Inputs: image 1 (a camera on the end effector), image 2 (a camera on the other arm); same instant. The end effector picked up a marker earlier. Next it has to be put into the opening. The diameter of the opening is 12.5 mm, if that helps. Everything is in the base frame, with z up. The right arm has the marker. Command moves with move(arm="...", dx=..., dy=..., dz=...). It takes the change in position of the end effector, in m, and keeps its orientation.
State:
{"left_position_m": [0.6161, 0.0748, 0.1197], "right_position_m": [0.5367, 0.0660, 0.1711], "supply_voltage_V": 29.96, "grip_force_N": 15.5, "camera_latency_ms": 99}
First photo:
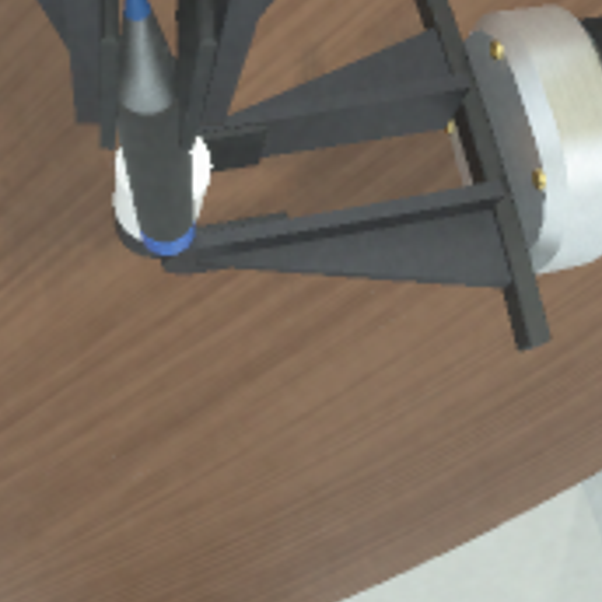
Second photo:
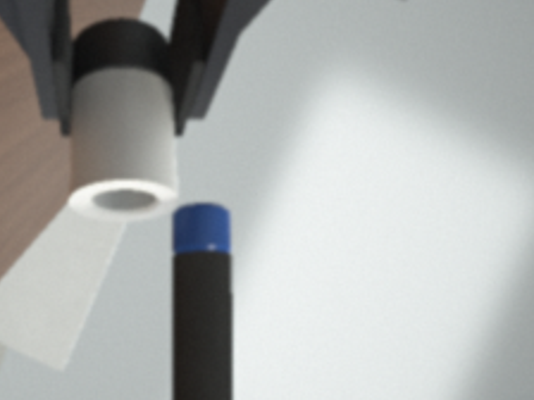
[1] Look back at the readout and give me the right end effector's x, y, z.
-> [0.5367, 0.0660, 0.1711]

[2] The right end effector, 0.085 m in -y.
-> move(arm="right", dx=0.0000, dy=-0.0850, dz=0.0000)

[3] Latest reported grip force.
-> 15.5 N
